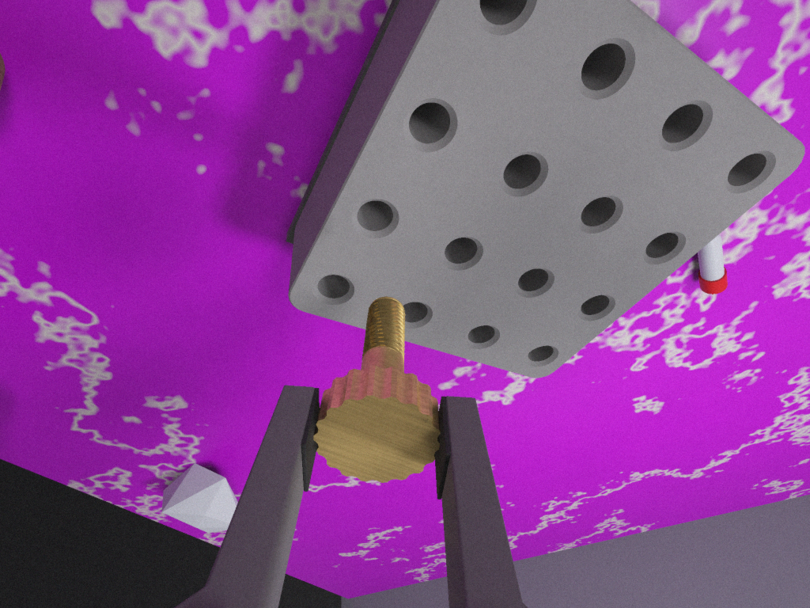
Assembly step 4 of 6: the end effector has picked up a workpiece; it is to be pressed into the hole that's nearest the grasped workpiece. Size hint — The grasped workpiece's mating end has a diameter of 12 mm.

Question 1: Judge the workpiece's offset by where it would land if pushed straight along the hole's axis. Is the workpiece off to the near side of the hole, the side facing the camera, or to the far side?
far
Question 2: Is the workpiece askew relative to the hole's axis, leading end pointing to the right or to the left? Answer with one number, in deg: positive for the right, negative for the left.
6
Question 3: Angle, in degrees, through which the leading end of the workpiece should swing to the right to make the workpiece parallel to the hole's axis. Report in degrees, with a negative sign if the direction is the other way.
-6
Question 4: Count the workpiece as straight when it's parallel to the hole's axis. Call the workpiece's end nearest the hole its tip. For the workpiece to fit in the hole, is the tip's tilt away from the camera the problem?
Yes
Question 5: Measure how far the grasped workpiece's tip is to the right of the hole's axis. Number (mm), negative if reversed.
1
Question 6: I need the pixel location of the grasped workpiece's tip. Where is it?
x=386, y=311
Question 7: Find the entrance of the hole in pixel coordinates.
x=375, y=219
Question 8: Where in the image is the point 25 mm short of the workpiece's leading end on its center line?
x=383, y=360
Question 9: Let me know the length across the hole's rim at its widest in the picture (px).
36
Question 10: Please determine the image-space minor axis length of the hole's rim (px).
30
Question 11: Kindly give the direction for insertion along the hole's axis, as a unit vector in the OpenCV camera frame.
[-0.10, -0.72, 0.69]
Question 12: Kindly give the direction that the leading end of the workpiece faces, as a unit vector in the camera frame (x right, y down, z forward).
[0.01, -0.55, 0.83]
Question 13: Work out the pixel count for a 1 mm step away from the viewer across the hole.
2.3
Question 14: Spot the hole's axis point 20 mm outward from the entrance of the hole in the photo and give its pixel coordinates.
x=379, y=254
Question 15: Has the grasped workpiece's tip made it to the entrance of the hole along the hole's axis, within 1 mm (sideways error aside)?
no
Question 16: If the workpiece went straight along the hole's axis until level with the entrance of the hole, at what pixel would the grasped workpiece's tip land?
x=379, y=239
